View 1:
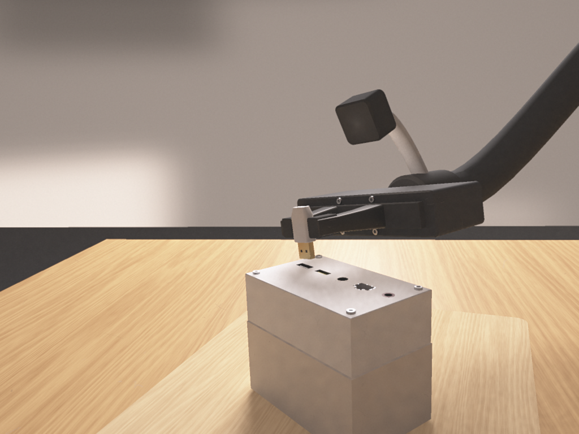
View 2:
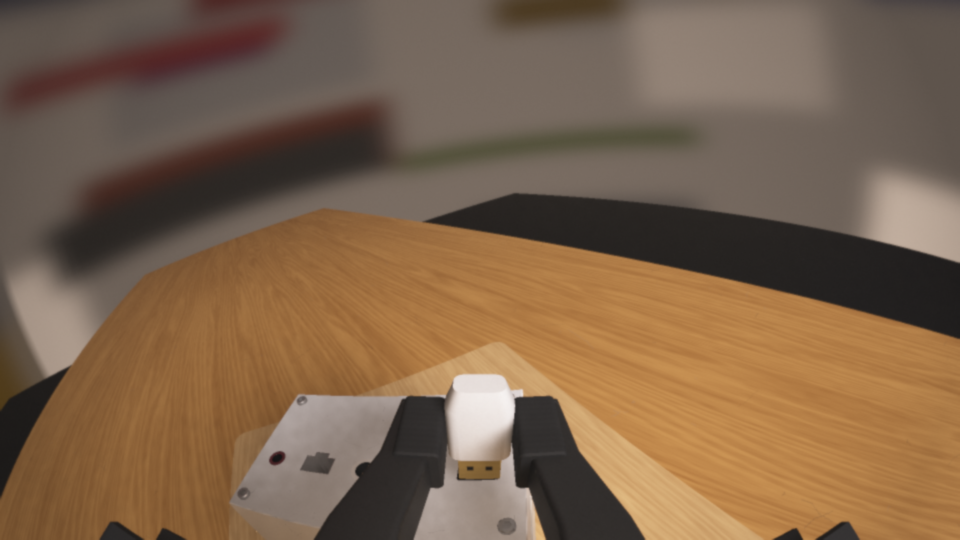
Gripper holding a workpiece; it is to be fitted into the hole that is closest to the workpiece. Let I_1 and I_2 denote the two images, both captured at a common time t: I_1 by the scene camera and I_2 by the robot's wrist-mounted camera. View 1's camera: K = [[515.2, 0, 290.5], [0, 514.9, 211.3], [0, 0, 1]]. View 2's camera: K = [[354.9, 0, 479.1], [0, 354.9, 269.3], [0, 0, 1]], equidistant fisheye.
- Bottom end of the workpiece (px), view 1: [307, 258]
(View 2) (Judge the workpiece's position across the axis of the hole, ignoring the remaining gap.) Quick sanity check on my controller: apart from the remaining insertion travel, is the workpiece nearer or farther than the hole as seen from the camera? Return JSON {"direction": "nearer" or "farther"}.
{"direction": "nearer"}
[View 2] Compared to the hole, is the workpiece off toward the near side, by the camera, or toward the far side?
Toward the near side, 4 mm.
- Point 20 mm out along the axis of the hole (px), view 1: [303, 238]
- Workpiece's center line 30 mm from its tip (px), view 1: [302, 216]
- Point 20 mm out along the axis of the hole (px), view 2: [467, 432]
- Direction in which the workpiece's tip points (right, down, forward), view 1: [0.12, 0.99, 0.07]
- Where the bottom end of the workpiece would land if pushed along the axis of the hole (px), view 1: [307, 264]
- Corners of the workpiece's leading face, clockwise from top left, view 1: [299, 258], [304, 257], [315, 258], [310, 259]
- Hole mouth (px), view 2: [478, 472]
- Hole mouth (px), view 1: [304, 265]
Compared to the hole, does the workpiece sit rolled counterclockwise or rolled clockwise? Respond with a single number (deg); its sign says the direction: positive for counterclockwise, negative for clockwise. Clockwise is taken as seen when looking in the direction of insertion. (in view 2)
4
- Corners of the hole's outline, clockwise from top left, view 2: [459, 467], [498, 465], [498, 478], [457, 479]
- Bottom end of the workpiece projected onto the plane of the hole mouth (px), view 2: [481, 481]
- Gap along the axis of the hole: 4 mm
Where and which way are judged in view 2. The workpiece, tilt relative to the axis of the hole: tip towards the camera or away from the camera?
Away
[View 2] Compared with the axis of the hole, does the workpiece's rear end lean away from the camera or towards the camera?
Towards
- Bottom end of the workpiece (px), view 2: [479, 473]
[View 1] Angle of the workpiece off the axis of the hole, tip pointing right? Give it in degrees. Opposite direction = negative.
5
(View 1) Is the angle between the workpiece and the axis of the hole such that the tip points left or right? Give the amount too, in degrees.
Right, 5°
